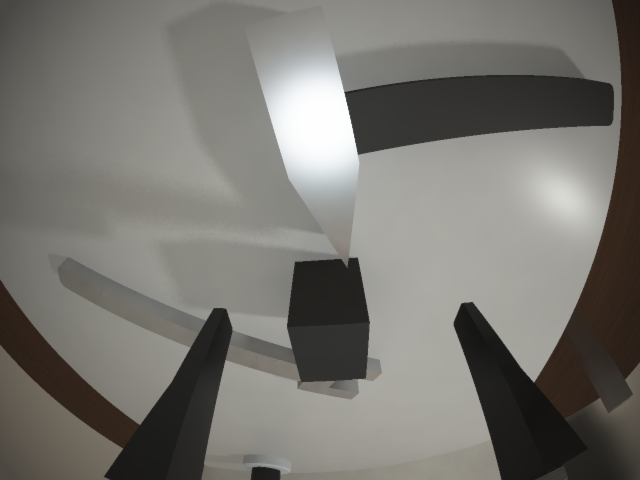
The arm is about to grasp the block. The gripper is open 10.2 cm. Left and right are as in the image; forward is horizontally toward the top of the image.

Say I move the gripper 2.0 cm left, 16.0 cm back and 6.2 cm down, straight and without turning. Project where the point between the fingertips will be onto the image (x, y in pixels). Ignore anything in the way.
[311, 382]

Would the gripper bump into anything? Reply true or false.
true
